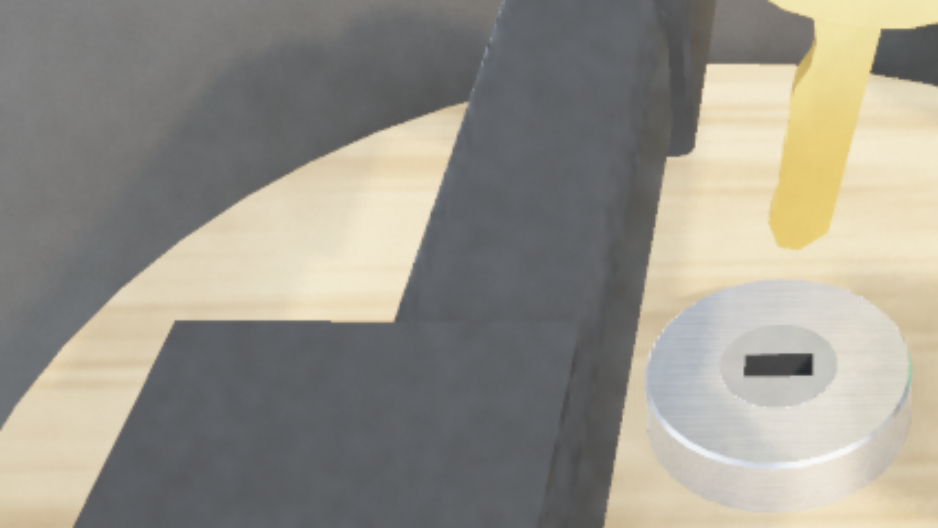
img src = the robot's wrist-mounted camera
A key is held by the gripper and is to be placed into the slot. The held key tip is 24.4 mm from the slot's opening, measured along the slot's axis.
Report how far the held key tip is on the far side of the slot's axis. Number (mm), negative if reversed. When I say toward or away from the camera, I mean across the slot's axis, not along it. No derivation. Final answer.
-9

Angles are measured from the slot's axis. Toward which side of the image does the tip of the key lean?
Left

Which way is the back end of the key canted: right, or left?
It's canted right.

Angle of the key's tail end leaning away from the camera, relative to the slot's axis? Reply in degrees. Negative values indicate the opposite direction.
-7.5

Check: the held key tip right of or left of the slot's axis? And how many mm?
1 mm right

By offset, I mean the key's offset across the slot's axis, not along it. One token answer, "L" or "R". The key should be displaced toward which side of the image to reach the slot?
L
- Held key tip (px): [789, 238]
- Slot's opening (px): [778, 365]
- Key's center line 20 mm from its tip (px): [826, 86]
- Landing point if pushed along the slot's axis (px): [792, 424]
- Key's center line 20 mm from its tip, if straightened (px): [786, 67]
